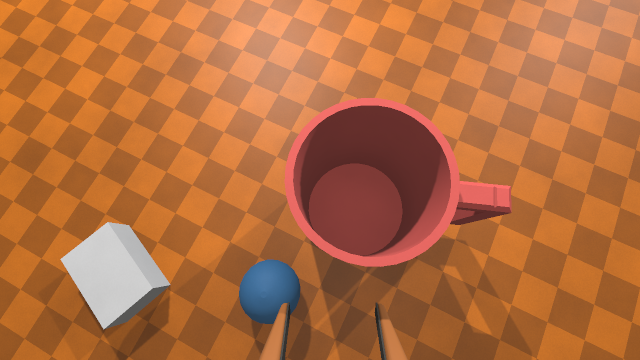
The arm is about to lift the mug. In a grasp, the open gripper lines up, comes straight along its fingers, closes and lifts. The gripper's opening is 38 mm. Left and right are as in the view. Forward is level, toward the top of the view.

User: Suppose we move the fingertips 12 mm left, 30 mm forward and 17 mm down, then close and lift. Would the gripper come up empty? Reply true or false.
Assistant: true
